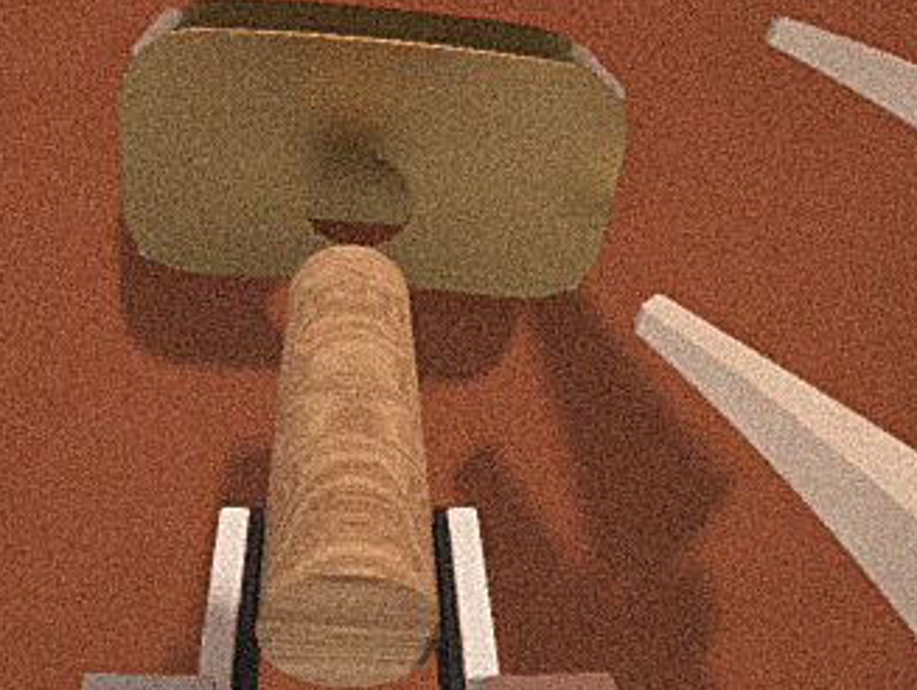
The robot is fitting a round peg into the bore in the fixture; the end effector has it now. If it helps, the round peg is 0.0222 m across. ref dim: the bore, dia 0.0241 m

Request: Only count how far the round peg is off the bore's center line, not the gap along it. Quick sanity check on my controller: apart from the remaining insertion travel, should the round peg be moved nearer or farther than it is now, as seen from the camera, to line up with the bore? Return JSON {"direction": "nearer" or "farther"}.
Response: {"direction": "nearer"}

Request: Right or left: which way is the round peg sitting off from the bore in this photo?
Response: left

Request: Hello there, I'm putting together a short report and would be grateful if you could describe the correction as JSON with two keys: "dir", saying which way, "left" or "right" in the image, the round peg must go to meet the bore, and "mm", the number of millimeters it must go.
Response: {"dir": "right", "mm": 2.4}
